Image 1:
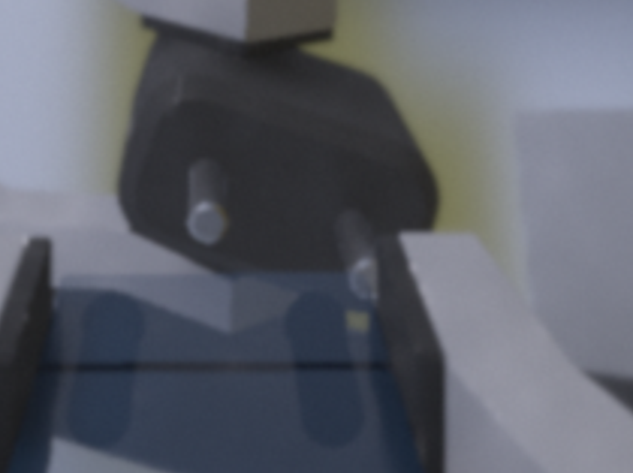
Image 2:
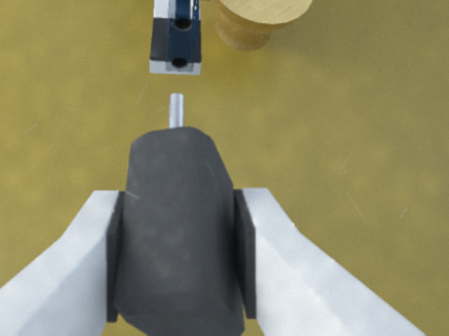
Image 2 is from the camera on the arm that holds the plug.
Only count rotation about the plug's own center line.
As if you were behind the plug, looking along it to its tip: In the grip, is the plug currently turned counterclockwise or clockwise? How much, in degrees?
16° counterclockwise
